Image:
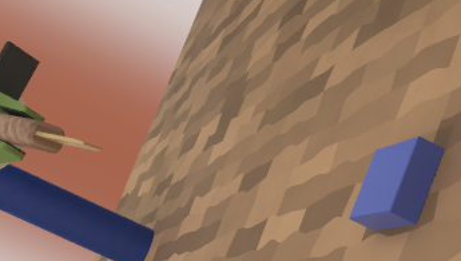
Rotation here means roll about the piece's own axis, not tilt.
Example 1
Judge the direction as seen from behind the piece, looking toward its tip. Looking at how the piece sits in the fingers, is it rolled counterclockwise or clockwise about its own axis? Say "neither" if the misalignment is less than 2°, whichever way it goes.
clockwise

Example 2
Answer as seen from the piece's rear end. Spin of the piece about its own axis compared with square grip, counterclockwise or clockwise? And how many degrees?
13° clockwise
